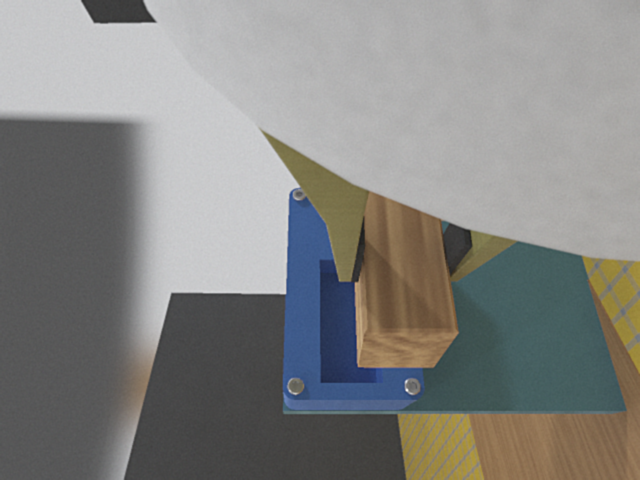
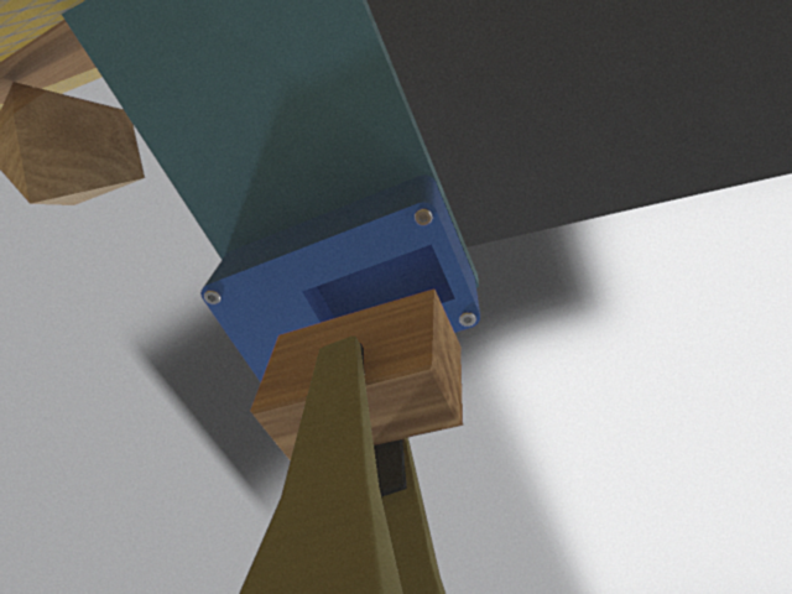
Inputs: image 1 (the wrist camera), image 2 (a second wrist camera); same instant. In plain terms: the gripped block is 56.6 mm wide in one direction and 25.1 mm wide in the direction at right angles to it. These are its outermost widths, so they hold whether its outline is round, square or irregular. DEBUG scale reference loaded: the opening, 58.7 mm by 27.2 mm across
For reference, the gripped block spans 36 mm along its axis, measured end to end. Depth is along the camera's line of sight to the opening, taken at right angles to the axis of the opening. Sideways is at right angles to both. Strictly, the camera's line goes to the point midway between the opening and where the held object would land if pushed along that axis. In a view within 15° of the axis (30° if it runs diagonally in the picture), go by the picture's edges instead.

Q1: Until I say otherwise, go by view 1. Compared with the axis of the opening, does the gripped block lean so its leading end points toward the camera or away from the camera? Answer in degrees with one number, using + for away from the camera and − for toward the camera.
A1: -1

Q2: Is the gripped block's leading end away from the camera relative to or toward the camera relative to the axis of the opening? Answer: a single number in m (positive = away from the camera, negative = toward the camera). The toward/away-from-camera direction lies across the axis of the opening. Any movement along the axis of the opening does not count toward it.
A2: 0.000

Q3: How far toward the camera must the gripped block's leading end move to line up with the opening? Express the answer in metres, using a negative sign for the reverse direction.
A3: 0.000

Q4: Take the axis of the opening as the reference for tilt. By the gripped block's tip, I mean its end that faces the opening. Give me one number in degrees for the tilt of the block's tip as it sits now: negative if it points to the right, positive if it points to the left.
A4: -5°

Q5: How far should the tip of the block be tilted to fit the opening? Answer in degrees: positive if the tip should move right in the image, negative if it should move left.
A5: -5°

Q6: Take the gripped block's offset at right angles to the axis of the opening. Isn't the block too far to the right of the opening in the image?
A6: Yes

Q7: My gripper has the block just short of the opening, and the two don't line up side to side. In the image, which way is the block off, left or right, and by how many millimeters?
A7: Right, 11 mm
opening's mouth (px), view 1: (349, 317)
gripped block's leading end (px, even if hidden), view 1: (389, 290)
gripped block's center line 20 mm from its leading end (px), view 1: (396, 265)
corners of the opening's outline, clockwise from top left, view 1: (319, 259), (374, 260), (383, 383), (320, 382)
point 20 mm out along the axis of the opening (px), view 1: (354, 302)
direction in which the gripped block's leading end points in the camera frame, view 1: [0.02, 0.51, 0.86]
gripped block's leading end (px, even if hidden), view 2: (369, 339)
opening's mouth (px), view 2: (378, 295)
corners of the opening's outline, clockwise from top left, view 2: (301, 291), (431, 244), (455, 298), (331, 340)
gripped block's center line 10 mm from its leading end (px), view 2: (365, 359)
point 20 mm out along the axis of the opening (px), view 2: (374, 321)
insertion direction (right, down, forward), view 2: [0.05, -0.52, 0.86]
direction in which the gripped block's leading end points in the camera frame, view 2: [0.07, -0.59, 0.81]
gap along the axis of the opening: 0.047 m
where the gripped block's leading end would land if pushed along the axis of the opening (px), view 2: (379, 273)
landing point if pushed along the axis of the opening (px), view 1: (370, 327)
